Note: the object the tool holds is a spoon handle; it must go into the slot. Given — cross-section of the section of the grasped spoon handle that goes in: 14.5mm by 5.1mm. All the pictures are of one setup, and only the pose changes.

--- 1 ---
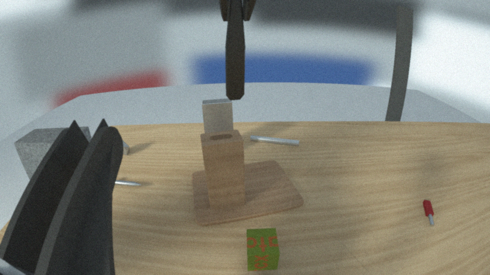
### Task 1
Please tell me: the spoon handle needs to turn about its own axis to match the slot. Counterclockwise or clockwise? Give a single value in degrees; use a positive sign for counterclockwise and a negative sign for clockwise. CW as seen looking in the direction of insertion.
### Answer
0
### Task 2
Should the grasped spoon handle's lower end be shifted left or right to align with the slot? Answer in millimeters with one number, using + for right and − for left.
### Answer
-13
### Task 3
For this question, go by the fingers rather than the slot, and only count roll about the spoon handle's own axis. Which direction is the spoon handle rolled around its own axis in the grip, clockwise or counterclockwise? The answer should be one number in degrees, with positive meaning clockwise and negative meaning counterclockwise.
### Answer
0
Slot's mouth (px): (221, 136)
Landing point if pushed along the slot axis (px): (236, 131)
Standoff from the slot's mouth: 27 mm

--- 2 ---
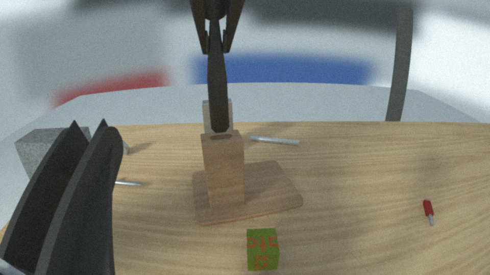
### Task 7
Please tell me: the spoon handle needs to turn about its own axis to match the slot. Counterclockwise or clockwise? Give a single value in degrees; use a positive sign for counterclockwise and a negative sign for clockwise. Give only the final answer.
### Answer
0
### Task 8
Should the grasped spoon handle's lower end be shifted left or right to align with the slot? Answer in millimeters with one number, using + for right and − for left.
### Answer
0
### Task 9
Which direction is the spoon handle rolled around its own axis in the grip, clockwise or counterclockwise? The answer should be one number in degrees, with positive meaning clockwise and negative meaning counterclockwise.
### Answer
0
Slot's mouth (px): (221, 136)
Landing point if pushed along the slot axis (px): (221, 136)
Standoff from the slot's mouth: 4 mm

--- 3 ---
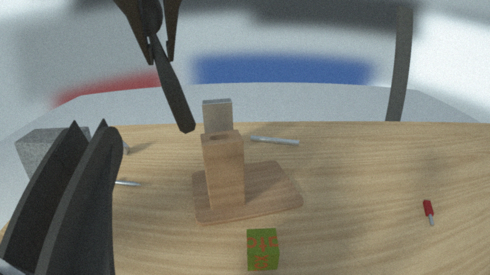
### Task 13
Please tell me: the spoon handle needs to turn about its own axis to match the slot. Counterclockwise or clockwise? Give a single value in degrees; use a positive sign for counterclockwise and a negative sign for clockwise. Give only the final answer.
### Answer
-3
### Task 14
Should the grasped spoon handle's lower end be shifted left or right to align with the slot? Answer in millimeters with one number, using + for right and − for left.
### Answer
+24
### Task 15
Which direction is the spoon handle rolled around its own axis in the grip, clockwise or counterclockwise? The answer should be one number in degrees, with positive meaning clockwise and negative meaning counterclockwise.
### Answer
+1
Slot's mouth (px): (221, 136)
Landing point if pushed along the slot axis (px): (190, 134)
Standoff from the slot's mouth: 3 mm

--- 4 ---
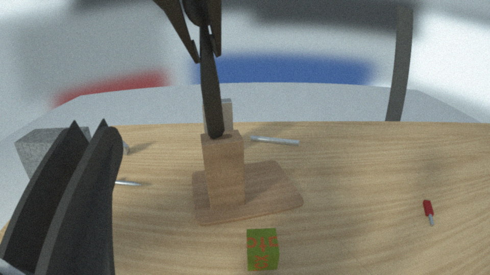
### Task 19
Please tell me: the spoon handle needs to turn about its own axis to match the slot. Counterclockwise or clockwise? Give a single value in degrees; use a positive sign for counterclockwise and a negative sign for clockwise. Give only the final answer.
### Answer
-22
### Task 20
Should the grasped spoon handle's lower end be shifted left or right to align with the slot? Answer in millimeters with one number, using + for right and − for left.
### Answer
+3
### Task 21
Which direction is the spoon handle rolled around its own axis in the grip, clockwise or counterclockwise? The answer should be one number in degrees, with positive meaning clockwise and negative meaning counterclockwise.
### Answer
-22
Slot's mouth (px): (221, 136)
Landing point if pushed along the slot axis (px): (217, 137)
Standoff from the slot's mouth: 0 mm

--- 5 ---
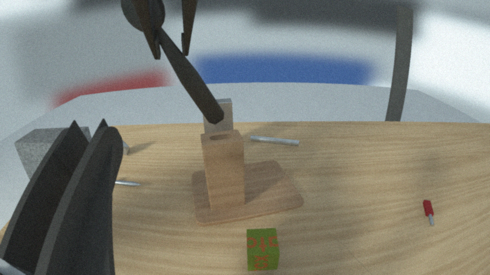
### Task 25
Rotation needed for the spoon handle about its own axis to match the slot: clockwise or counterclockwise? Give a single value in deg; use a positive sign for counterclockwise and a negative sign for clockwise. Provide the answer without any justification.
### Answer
0
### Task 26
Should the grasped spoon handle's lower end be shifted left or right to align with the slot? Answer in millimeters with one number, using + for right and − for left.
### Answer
+1
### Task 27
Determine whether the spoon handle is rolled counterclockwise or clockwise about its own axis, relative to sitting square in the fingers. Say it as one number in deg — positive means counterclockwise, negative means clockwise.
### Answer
0
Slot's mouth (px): (221, 136)
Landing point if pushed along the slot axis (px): (220, 134)
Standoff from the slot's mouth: 11 mm

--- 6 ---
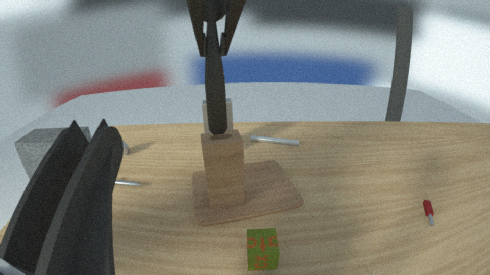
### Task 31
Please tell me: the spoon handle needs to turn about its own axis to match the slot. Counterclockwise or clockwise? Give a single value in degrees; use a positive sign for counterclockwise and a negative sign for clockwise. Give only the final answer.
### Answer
0
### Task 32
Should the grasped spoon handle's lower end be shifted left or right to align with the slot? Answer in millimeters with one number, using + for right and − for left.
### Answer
+2
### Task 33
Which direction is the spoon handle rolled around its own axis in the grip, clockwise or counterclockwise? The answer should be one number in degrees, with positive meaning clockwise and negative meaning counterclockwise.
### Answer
0
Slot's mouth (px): (221, 136)
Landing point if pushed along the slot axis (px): (218, 137)
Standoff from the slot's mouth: 3 mm
